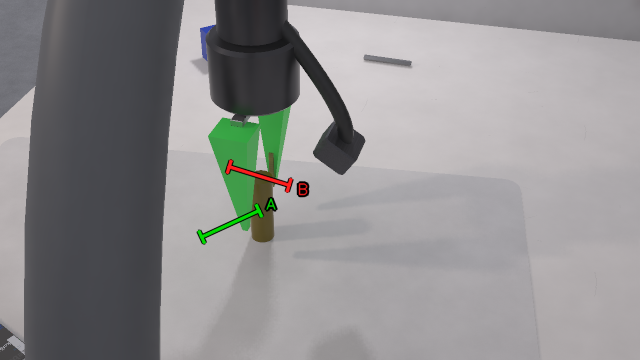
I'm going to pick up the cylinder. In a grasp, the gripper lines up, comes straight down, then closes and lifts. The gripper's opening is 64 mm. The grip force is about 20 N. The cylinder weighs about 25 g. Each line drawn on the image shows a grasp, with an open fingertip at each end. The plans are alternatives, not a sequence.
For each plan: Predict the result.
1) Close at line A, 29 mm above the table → A finger hits the cylinder on the way in.
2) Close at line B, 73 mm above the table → The fingers miss it, and close on air.
